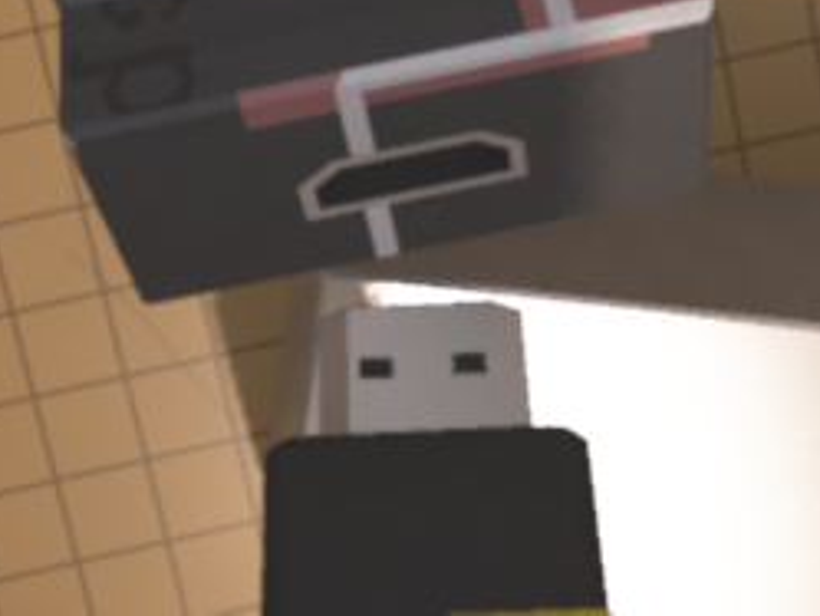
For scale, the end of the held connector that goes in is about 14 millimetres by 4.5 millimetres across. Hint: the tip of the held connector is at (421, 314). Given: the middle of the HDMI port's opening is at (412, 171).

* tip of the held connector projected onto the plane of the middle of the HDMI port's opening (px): (398, 190)
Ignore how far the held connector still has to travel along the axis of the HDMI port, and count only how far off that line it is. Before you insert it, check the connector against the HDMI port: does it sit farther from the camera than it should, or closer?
Farther
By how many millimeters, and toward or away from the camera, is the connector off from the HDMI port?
2.1 mm away from the camera.
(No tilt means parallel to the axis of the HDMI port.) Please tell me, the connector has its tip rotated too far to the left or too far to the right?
Too far to the right.
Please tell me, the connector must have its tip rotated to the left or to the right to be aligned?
To the left.
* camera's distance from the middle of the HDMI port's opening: 11.8 cm
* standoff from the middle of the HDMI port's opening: 9.4 mm
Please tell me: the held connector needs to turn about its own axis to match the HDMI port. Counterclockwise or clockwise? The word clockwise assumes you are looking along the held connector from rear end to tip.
counterclockwise
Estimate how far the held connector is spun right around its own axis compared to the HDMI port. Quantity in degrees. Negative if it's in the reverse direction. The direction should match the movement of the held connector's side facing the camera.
3
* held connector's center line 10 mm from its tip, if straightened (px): (448, 466)
